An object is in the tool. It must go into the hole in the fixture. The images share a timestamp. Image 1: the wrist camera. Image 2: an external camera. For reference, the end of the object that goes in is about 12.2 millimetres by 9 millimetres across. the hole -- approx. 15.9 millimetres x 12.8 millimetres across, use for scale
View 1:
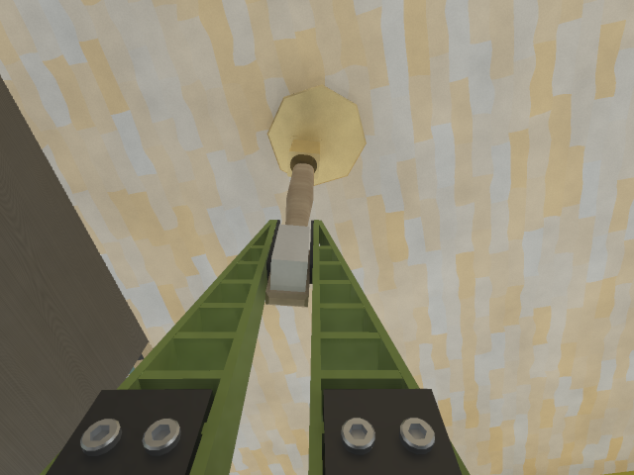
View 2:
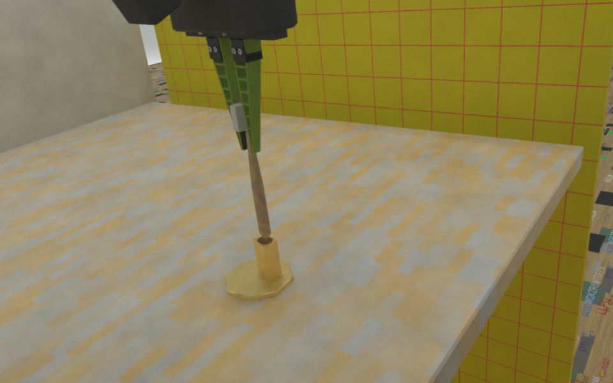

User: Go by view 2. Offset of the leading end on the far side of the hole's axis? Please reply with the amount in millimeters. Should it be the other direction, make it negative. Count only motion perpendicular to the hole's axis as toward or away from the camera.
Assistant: 1.0
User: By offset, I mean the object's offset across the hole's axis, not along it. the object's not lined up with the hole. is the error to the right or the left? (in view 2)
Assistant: to the right
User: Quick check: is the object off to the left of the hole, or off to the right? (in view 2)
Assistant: It's off to the right.
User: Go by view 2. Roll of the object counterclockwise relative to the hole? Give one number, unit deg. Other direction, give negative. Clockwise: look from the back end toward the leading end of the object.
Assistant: 0
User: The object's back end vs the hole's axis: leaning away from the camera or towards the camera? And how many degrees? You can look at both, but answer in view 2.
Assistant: 0°
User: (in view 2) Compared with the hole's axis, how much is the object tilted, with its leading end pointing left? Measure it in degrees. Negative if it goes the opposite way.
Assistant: 0
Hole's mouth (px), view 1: (303, 165)
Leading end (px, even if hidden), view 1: (303, 169)
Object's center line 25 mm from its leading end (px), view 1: (302, 182)
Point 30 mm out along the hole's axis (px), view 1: (301, 180)
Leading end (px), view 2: (265, 236)
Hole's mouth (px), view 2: (264, 240)
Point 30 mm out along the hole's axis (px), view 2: (260, 210)
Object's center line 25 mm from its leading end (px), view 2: (261, 211)
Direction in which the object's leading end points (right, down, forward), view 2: [0.11, 0.91, 0.40]
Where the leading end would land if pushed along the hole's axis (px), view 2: (266, 239)
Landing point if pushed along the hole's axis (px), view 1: (303, 168)
